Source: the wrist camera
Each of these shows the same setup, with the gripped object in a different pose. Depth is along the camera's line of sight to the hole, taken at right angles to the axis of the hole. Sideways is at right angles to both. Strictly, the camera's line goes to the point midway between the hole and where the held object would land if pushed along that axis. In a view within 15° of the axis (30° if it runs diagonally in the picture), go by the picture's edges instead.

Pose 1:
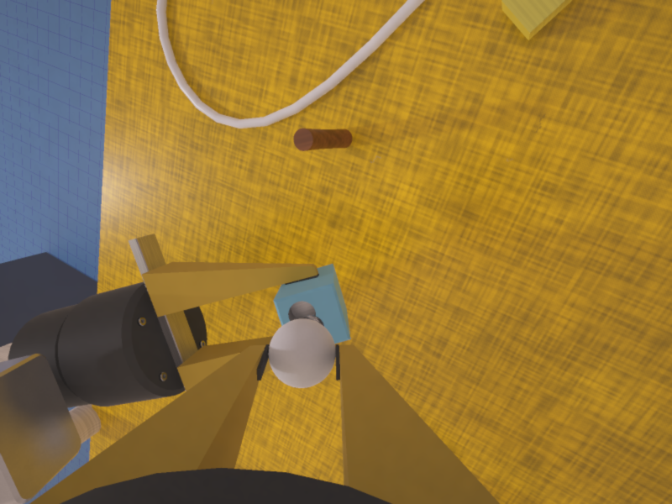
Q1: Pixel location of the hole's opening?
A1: (302, 314)

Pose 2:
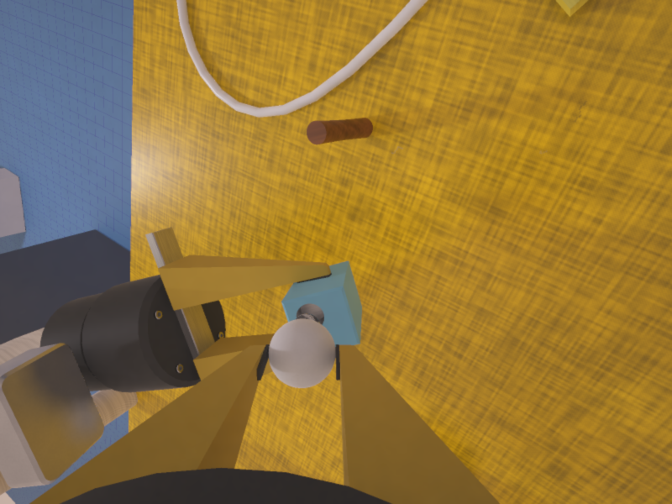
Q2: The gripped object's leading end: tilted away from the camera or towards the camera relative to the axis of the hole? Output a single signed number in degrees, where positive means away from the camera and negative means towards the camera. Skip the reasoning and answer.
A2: 3
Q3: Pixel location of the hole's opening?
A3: (310, 317)

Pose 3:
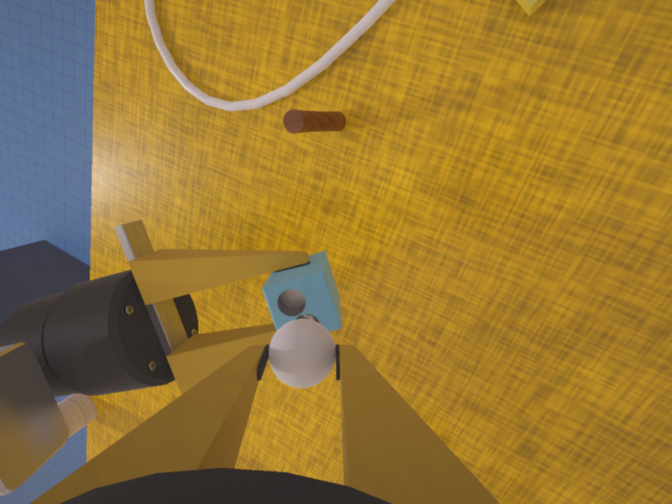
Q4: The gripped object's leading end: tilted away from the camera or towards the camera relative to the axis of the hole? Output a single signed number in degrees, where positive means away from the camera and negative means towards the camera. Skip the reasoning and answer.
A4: 0
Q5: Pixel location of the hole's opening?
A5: (291, 302)

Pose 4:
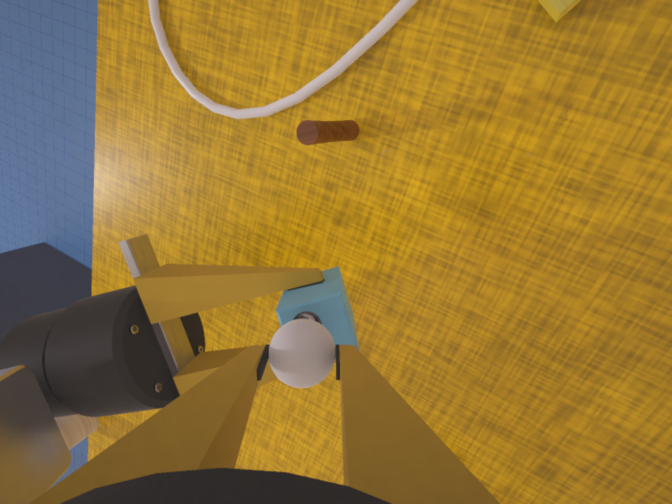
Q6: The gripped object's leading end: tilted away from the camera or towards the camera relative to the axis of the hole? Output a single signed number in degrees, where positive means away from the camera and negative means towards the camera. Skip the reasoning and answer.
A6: 0
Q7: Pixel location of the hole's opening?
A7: (306, 325)

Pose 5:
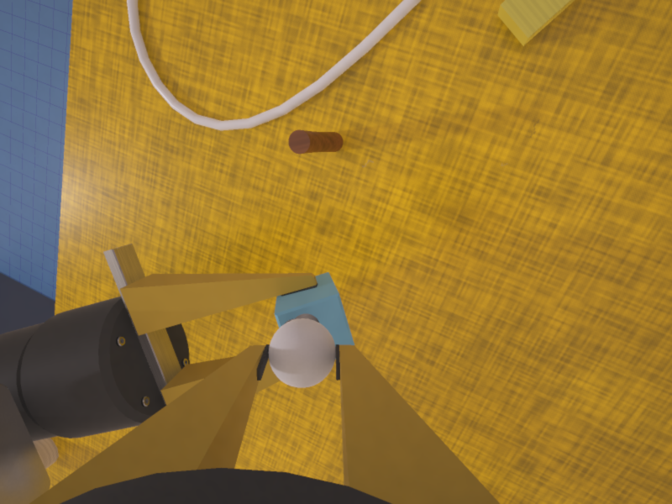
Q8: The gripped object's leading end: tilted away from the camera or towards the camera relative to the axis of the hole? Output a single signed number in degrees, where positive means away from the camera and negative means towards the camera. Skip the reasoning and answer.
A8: 2
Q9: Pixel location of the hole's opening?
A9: (305, 328)
